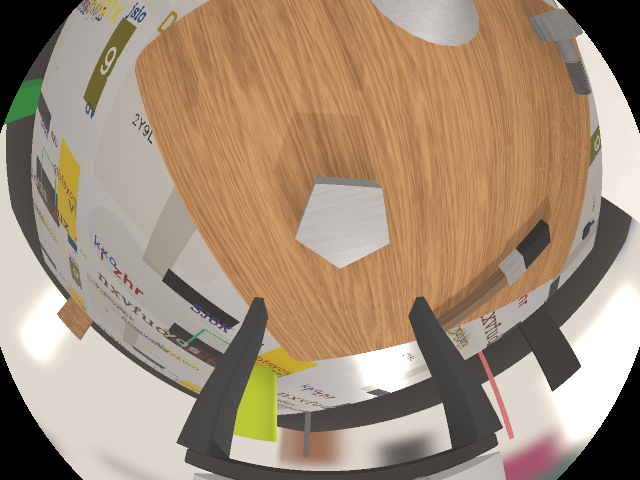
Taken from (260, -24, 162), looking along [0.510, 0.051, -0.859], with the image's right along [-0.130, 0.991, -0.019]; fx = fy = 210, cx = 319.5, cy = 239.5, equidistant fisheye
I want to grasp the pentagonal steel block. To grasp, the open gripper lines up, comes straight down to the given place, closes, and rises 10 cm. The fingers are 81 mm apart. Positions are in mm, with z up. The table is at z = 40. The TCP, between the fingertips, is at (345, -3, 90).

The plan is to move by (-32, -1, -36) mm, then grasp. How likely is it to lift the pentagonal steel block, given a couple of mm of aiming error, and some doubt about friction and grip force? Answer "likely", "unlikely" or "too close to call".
too close to call

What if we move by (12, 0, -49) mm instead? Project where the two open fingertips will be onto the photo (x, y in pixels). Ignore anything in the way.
(280, 269) and (386, 270)

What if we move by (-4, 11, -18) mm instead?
(290, 283) and (421, 281)
